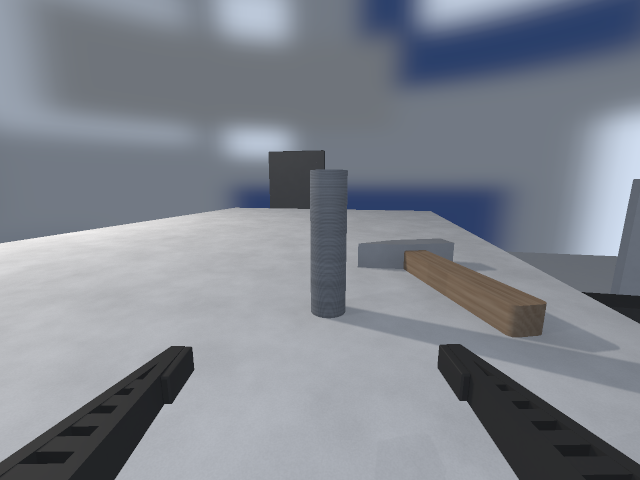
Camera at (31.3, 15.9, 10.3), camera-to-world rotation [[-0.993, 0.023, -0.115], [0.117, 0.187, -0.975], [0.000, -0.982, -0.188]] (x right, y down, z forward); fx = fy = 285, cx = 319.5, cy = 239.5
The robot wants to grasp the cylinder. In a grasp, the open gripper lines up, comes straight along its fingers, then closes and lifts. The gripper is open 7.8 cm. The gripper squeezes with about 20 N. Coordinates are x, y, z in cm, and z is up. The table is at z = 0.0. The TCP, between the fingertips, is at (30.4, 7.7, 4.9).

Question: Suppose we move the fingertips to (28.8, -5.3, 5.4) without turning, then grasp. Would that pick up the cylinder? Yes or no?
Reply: No

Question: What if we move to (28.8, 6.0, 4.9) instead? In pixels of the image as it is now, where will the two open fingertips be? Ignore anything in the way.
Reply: (250, 328) and (452, 326)

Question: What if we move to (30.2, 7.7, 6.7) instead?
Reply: (196, 305) and (448, 303)

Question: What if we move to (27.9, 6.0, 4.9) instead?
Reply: (275, 328) and (476, 326)

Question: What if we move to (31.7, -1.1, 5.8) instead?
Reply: (215, 260) and (343, 260)
